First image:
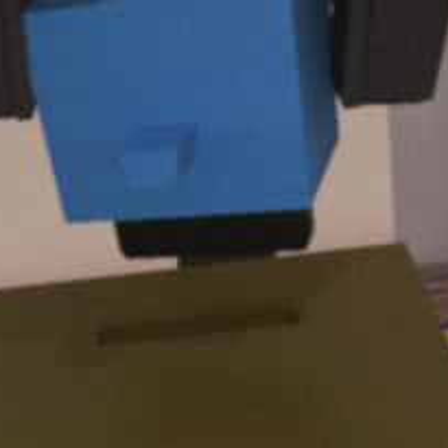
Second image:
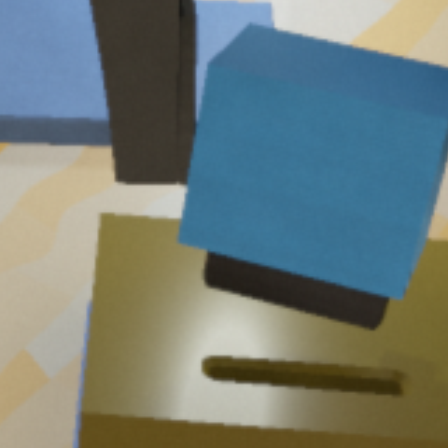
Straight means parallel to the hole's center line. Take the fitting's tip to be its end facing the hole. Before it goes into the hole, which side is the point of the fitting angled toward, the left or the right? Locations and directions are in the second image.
It's angled toward the left.
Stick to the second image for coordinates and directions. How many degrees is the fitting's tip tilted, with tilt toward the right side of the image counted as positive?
-4°
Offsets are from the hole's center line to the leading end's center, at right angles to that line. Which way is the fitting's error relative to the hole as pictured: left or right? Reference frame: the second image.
Left
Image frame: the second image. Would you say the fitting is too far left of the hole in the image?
Yes
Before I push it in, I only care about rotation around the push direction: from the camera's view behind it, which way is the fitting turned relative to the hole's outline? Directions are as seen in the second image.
Clockwise
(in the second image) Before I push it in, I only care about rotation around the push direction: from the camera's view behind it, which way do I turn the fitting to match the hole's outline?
Counterclockwise
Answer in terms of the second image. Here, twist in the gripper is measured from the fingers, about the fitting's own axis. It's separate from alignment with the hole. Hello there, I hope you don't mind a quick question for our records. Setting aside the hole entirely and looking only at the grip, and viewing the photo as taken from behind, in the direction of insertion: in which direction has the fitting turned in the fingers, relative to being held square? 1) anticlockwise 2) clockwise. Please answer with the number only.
2
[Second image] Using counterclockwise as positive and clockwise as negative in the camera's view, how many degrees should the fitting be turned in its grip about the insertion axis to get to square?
+17°
